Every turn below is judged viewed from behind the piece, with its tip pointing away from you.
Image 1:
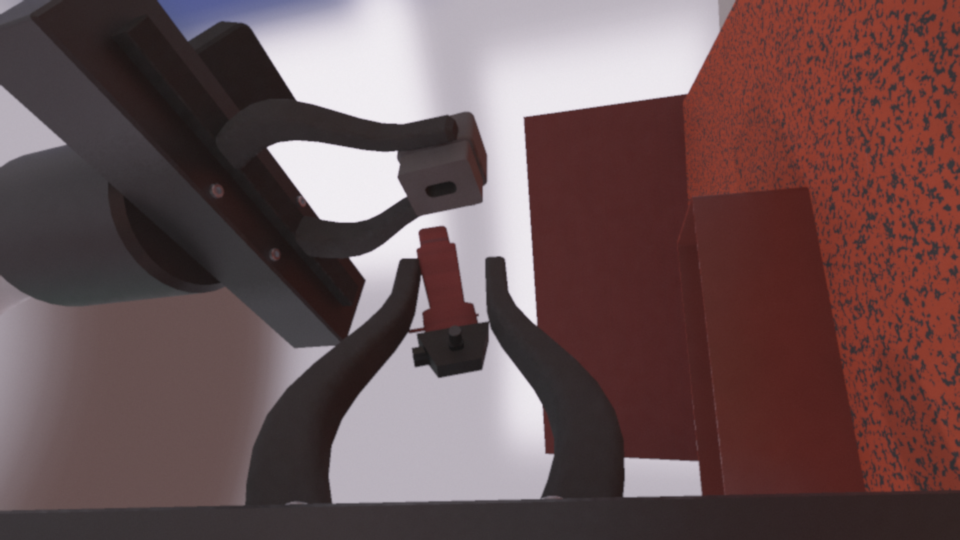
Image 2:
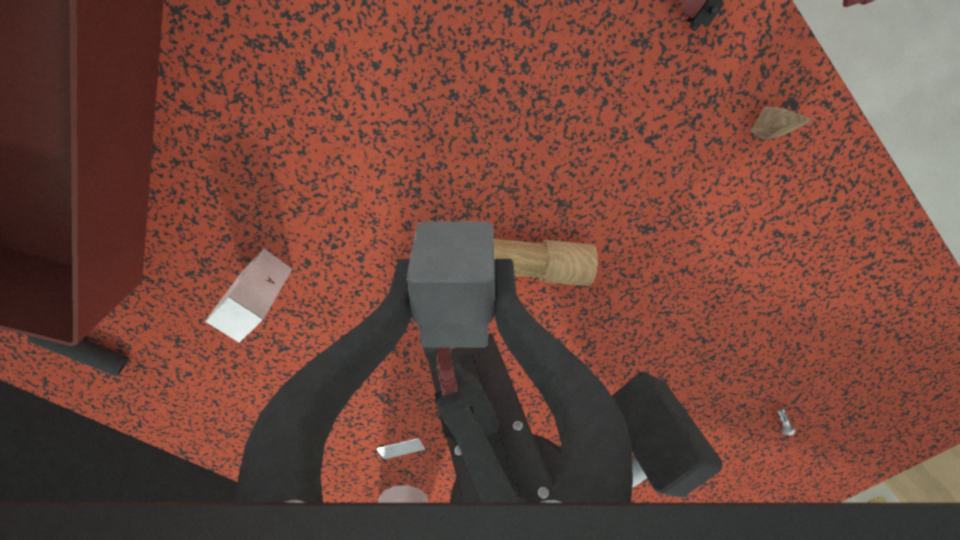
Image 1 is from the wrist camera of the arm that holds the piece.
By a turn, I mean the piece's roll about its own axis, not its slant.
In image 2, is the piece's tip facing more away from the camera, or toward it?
toward
